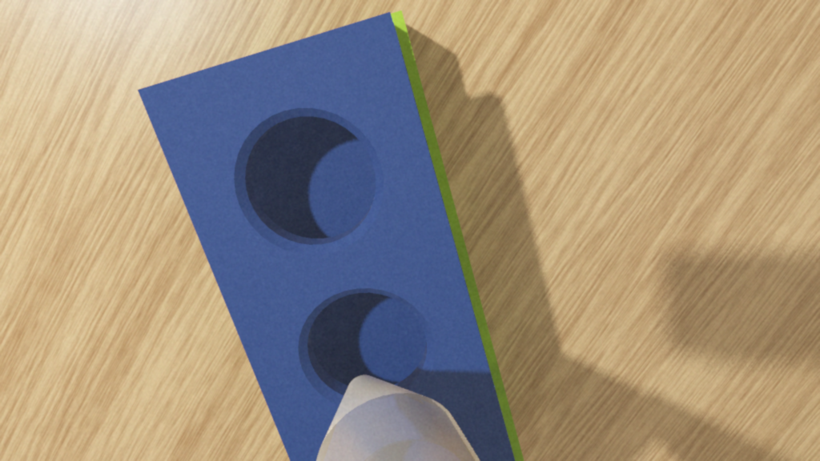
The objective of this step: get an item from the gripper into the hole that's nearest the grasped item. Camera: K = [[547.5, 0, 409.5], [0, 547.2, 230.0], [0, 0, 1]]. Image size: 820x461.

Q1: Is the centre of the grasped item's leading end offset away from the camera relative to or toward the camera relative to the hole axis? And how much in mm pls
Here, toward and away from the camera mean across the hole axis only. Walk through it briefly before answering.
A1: Tip at [362, 388], hole at [366, 351]
Gap along the axis ≈ 13.1 mm
Pushed straight in, it lands at [366, 360]
Its miss has a component of 8.6 px away from the camera
Scale that way ≈ 3.5 px/mm
Offset = 8.6 / 3.5 = 2.5 mm
Answer: Away, 2.5 mm

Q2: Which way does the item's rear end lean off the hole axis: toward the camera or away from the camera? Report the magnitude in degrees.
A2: Toward, 3°
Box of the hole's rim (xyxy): [306, 296, 426, 404]
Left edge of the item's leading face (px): [347, 389]
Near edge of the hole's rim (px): [375, 296]
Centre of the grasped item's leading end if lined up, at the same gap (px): [362, 379]
